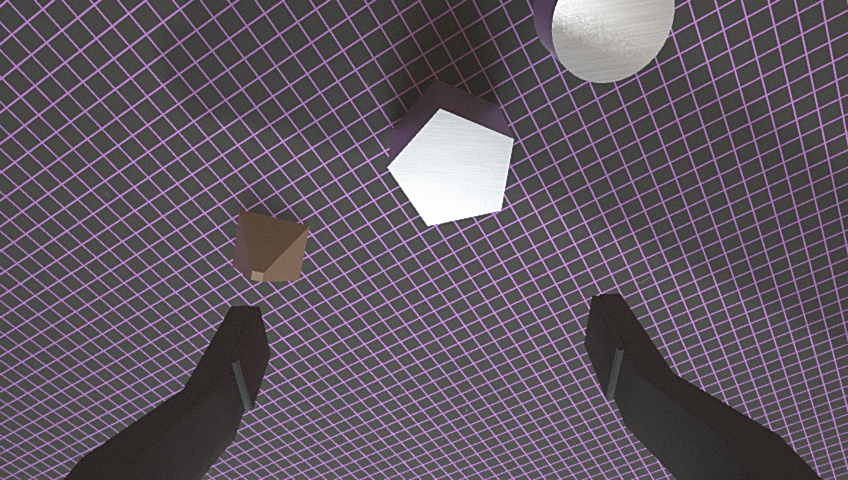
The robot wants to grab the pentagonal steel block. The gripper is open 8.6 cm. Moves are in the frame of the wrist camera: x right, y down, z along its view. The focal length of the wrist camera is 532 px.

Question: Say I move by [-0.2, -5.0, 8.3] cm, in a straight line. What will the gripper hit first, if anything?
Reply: Nothing

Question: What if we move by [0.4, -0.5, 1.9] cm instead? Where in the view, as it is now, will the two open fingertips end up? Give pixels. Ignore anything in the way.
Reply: [298, 303] and [582, 294]

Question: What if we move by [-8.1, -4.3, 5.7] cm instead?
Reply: [94, 188] and [323, 181]
